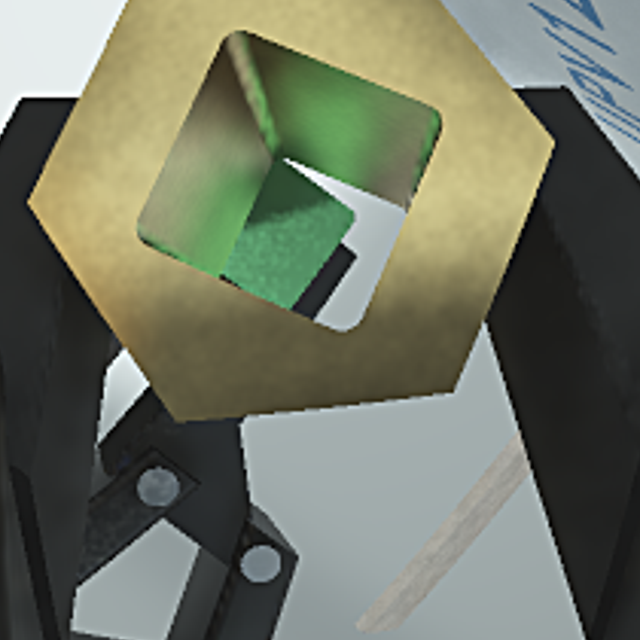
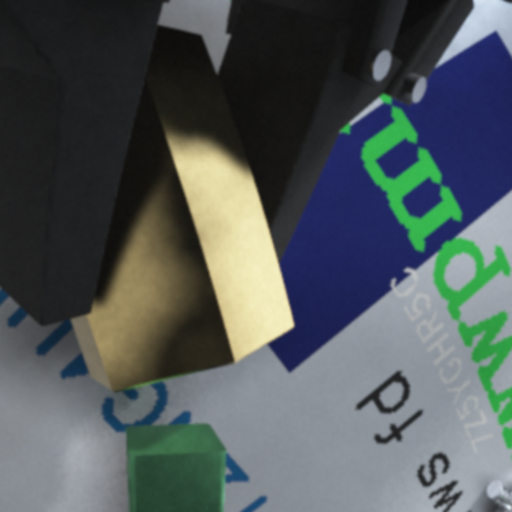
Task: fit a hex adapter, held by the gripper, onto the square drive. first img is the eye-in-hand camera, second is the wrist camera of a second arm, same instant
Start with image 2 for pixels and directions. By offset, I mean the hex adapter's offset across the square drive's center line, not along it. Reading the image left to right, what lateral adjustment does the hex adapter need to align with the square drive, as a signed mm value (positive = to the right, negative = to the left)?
-2 mm
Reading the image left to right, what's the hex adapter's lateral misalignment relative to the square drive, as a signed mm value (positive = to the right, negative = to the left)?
+2 mm
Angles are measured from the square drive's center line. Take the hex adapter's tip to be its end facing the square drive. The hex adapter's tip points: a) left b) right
b
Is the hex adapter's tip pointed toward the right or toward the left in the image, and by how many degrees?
Toward the right, 16°
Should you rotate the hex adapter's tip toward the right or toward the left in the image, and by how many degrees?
Toward the left, 16°
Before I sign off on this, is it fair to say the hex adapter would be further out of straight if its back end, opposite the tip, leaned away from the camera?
No
